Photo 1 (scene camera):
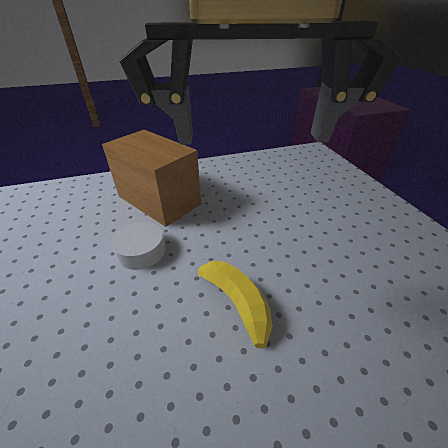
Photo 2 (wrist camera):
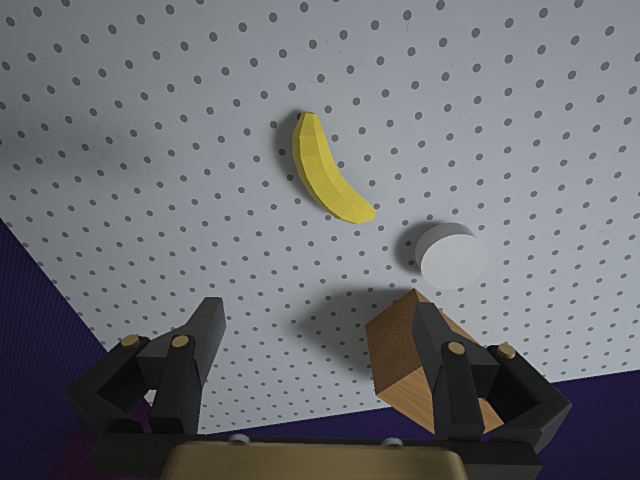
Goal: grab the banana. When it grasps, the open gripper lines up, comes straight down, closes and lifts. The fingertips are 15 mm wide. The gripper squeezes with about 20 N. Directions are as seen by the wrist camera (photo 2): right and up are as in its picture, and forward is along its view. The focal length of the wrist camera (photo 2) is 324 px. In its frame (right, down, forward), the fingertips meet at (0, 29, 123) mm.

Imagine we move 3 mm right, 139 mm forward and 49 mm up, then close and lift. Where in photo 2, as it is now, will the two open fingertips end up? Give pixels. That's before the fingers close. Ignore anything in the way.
(278, 214) and (367, 216)

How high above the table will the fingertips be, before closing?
10 mm

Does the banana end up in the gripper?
No.
